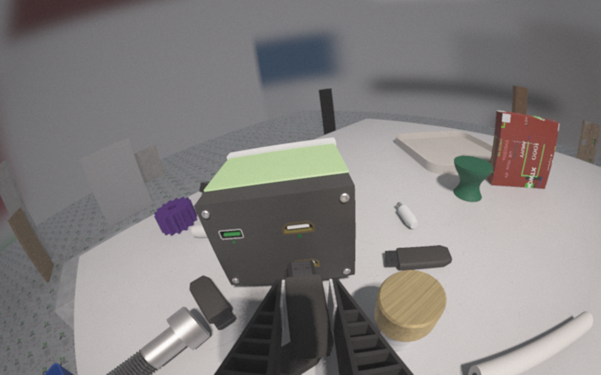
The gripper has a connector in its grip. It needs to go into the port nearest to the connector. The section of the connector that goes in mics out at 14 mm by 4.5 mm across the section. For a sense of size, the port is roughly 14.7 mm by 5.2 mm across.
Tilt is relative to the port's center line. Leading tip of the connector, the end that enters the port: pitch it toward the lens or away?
Away
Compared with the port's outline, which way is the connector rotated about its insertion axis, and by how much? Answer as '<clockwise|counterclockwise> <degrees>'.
clockwise 8
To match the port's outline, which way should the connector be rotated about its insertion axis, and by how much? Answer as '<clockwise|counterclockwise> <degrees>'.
counterclockwise 8
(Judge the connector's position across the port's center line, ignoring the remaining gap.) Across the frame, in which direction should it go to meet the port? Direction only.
right
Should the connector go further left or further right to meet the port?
right
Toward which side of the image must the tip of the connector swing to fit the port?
Right
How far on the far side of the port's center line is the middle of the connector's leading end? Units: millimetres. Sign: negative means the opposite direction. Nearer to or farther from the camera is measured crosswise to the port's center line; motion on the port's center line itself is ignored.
-9
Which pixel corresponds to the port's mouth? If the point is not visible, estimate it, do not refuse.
(305, 263)
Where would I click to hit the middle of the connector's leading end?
(300, 262)
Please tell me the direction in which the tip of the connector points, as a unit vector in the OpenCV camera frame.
[-0.12, -0.70, 0.70]
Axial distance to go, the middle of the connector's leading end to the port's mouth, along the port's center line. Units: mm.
8 mm
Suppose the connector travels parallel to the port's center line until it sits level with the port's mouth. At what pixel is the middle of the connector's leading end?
(300, 253)
